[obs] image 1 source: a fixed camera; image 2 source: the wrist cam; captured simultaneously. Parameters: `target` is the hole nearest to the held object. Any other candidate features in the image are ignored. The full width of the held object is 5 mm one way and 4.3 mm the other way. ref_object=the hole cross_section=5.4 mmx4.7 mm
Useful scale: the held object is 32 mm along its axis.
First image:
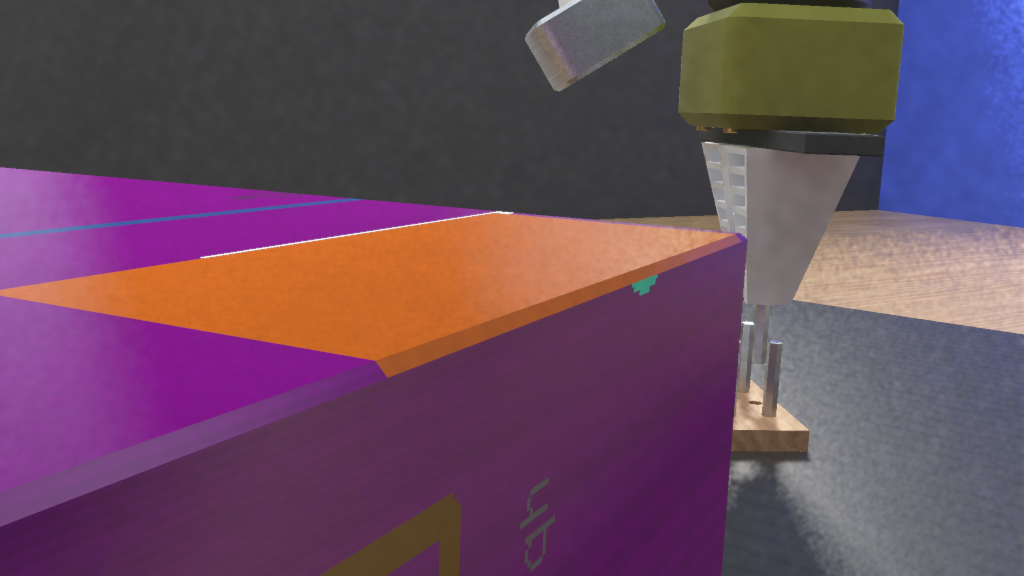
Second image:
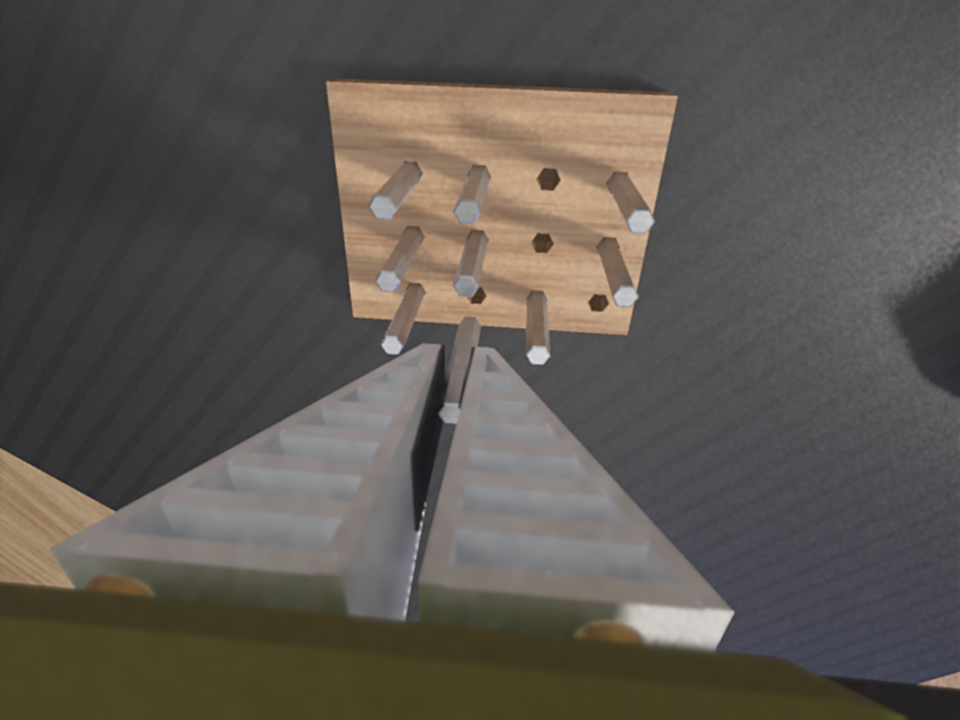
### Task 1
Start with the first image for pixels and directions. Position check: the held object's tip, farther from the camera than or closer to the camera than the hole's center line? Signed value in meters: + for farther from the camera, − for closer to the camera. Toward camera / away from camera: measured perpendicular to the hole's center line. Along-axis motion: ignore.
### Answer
0.0000
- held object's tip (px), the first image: (758, 362)
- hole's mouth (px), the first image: (755, 402)
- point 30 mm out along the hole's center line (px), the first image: (761, 321)
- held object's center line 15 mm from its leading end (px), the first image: (761, 321)
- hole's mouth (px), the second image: (475, 295)
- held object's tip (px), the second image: (470, 324)
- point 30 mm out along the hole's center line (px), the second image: (462, 361)
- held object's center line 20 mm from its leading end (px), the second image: (459, 374)
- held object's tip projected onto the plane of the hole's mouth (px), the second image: (475, 295)
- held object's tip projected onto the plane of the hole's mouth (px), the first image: (755, 402)
